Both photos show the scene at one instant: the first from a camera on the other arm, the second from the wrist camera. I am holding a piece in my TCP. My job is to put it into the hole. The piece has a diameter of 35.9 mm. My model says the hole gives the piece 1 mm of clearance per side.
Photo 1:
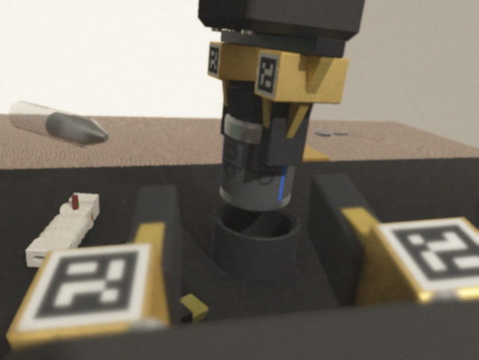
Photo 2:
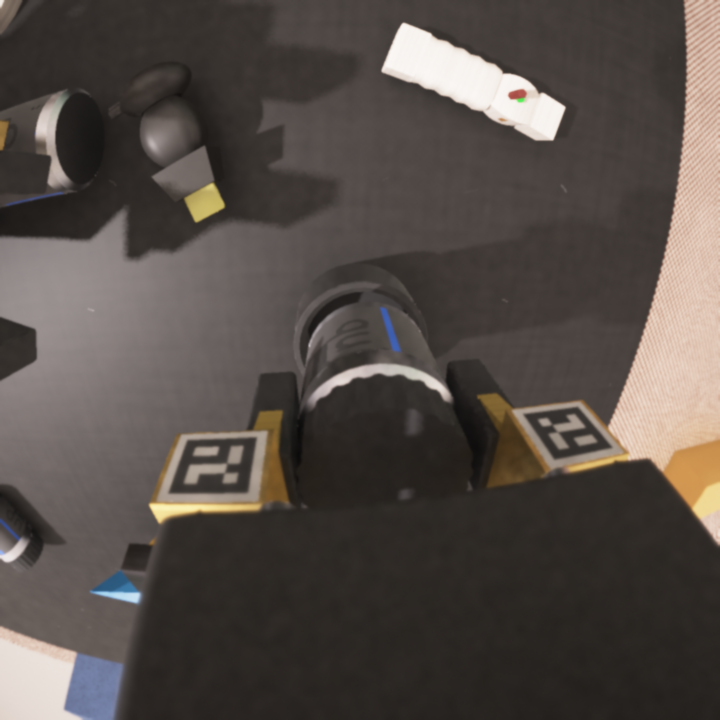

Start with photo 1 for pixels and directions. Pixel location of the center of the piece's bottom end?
[254, 197]
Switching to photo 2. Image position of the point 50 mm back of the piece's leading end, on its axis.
[383, 465]
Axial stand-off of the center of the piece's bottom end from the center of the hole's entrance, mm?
11.6 mm
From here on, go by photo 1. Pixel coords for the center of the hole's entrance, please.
[257, 217]
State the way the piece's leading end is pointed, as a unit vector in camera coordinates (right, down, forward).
[-0.09, 0.91, 0.40]
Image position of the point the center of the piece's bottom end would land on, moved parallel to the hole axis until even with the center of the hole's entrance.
[251, 217]
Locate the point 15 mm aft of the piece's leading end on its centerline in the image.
[257, 170]
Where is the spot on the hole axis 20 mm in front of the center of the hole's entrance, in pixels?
[261, 182]
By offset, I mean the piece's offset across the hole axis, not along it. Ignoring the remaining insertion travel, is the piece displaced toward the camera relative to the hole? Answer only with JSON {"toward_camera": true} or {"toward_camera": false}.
{"toward_camera": true}
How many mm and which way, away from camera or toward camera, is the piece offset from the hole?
1.1 mm toward the camera.
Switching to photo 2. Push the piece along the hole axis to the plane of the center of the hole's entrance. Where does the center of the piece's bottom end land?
[362, 339]
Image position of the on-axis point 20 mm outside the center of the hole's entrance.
[368, 377]
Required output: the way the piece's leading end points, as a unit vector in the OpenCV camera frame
[-0.07, -0.46, 0.88]
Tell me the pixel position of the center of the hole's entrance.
[361, 346]
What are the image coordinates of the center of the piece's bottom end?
[366, 355]
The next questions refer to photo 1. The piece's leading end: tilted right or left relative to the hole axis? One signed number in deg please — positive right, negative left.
0
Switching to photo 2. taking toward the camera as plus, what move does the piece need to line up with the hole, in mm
-2.8 mm
